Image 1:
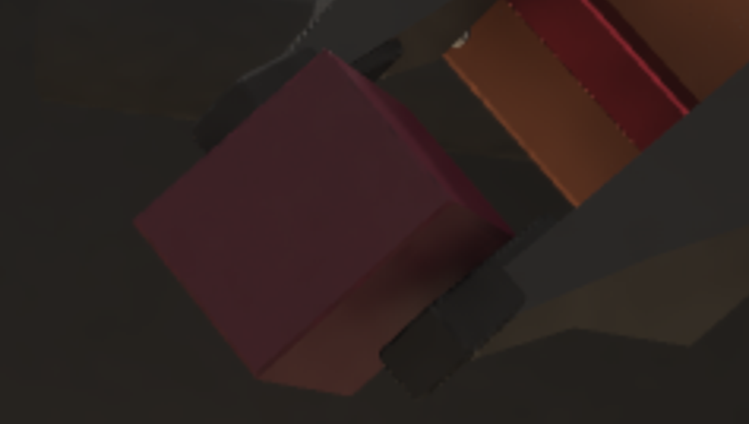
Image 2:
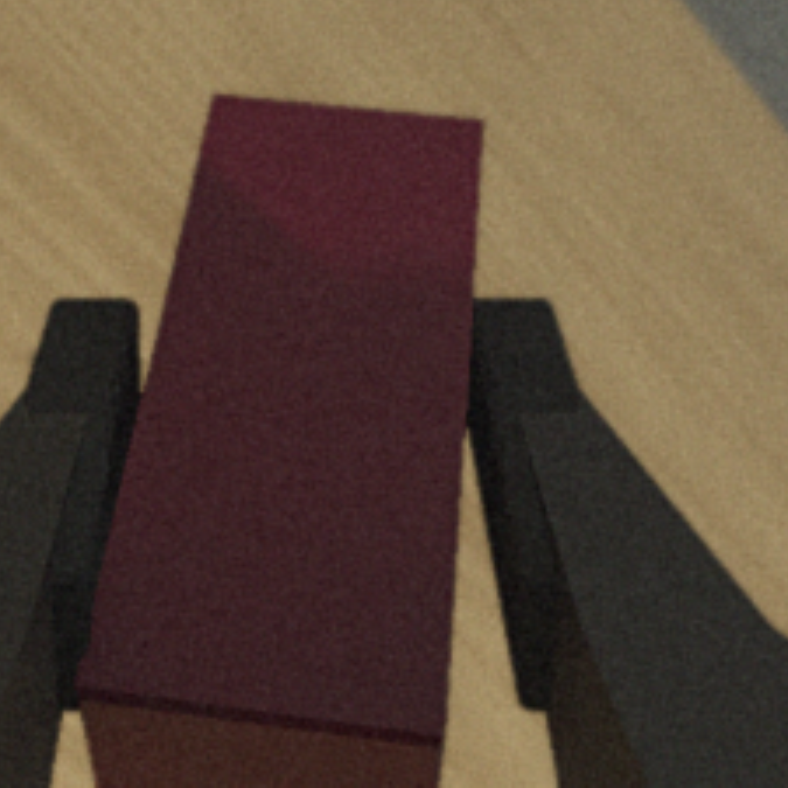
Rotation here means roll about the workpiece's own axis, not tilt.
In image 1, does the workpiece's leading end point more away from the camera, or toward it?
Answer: toward
